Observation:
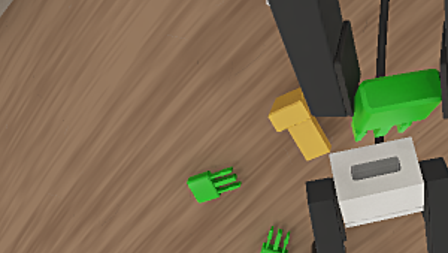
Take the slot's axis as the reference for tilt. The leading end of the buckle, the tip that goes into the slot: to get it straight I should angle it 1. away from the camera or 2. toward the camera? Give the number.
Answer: 2
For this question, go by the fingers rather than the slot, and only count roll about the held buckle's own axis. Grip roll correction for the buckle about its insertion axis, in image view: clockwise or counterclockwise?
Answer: clockwise
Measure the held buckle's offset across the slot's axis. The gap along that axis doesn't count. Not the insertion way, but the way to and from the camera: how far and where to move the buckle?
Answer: 3.9 mm farther from the camera
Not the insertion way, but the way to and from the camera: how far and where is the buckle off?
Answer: 3.9 mm too close to the camera
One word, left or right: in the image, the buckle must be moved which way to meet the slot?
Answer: left
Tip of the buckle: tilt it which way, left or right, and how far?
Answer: 11° to the right
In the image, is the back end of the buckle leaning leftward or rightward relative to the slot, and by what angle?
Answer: Rightward, 11°
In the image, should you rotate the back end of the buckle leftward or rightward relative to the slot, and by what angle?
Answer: Leftward, 11°
